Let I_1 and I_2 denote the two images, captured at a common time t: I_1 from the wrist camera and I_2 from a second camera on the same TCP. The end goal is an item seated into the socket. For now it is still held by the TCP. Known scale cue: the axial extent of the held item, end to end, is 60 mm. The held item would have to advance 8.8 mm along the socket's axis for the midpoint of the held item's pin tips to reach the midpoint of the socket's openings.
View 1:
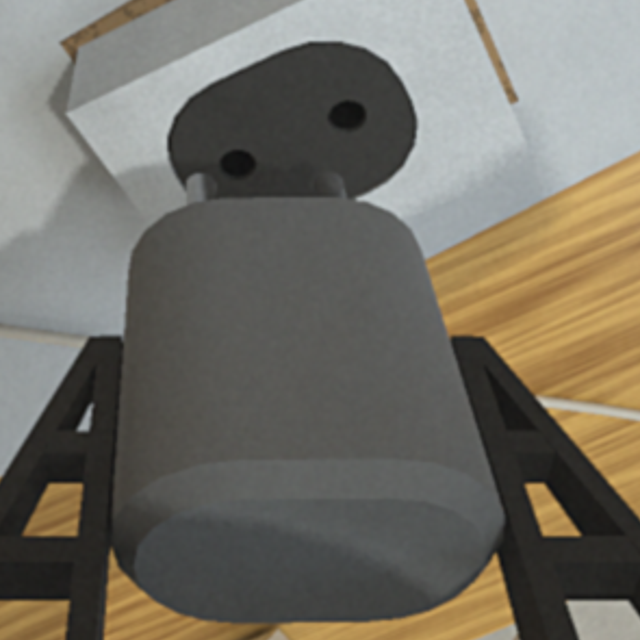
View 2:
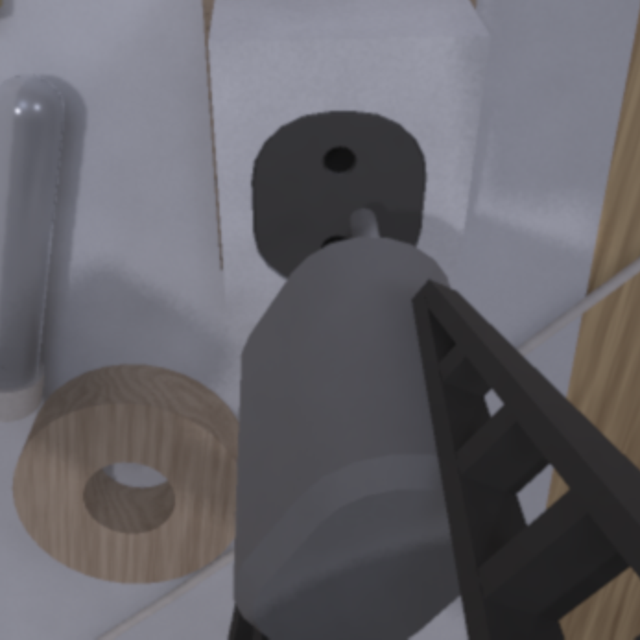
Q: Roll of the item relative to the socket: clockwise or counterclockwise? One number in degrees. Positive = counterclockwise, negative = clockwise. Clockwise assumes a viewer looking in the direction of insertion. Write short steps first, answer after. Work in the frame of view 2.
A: Across its leading end, its midline runs from (323, 252) to (344, 261)
Matched to the socket, that would run from (322, 257) to (346, 257)
So it's rolled about 29° clockwise
Answer: -29
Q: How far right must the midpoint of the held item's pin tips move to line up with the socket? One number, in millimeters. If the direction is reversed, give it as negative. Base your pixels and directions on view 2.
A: 1.8
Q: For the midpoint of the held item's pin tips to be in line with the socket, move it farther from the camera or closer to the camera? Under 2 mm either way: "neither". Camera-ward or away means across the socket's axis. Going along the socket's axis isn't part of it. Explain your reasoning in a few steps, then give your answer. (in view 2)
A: View 2: leading end at (334, 257), socket at (338, 206)
View 1: leading end at (264, 182), socket at (291, 141)
Let g be the gap along the axis, d the offset away from view 2's camera, and s the offset to the right in view 2
s ≈ -1.8 mm
In view 2 it looks 8.8 mm out along the axis: 0.57 g + 0.82 d + 0.01 s = 8.8
In view 1 it looks -4.9 mm across the axis (right is positive): -0.9 d + 0.43 s = -4.9
Solving: g = 8.9 mm, d = 4.6 mm
Answer: closer
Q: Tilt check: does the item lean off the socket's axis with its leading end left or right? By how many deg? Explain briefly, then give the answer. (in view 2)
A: Leading end at (334, 257)
50 mm back along its center line: (362, 503)
If it were straight, that would be at (361, 504)
The difference has a component of 1.2 px right
At about 8.11 px/mm, that's 1.2 / 8.11 = 0.1 mm
Its tail end leans asin(0.1 / 50) = 0° that way
Answer: 0°
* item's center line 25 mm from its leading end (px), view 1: (278, 302)
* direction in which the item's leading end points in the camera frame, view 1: [-0.01, -0.55, 0.83]
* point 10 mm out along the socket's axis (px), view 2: (342, 239)
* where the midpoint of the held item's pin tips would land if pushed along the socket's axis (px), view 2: (331, 228)
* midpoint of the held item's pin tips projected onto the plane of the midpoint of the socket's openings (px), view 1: (260, 147)
